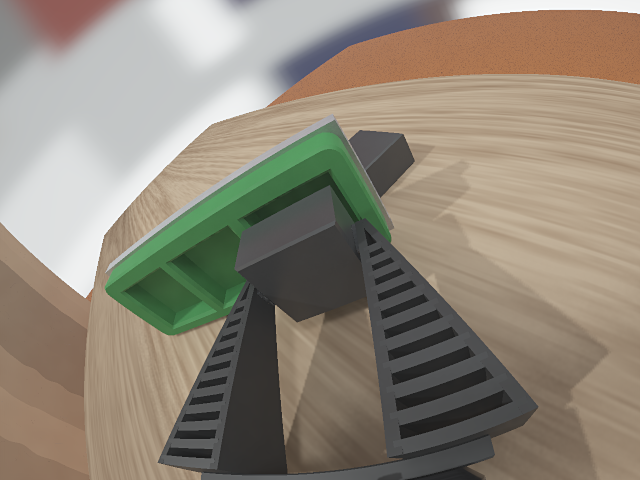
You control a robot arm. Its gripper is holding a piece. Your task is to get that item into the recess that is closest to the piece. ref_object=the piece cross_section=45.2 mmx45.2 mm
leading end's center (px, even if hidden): (310, 241)
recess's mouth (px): (309, 231)
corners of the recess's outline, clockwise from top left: (242, 220), (328, 174), (371, 242), (295, 276)
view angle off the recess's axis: 40 deg
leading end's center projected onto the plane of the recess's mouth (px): (309, 231)
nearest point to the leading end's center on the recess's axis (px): (310, 241)
